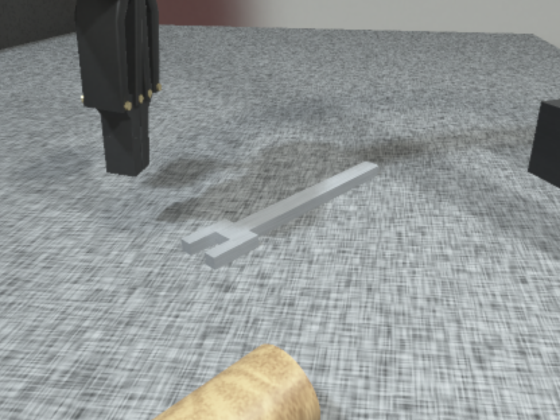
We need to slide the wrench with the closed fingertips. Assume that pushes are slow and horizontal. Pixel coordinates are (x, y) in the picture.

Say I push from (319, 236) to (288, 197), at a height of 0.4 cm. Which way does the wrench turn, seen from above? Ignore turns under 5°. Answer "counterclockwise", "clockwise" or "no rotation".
no rotation
